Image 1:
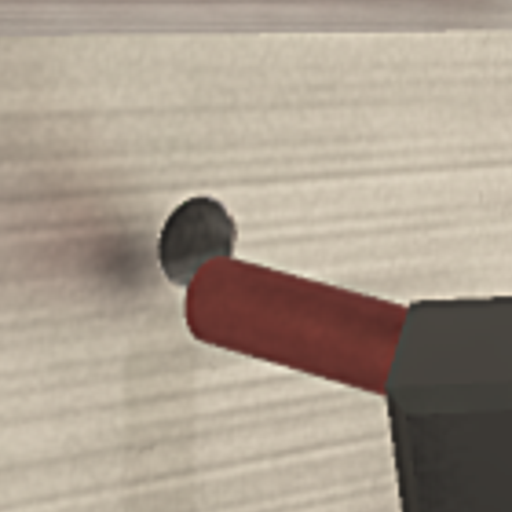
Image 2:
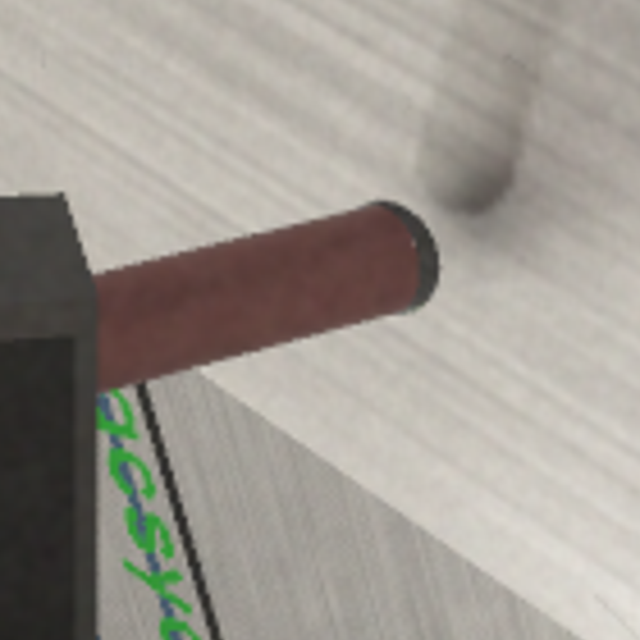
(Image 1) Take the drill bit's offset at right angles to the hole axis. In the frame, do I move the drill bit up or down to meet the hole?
up
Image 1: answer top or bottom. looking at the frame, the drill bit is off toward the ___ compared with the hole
bottom
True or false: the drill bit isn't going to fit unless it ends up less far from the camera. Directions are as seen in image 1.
False
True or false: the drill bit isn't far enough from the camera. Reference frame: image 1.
True
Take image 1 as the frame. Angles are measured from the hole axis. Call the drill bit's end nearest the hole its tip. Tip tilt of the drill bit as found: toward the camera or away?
As found, the tip is tilted 9° toward the camera.
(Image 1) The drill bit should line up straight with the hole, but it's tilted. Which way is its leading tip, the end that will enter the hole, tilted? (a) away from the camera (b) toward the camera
b
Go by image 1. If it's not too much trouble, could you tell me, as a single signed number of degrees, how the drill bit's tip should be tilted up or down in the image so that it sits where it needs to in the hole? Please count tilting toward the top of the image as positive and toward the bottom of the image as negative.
+4°
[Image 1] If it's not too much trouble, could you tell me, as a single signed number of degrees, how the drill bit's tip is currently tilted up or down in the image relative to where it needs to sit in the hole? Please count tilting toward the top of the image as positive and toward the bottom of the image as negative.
-4°
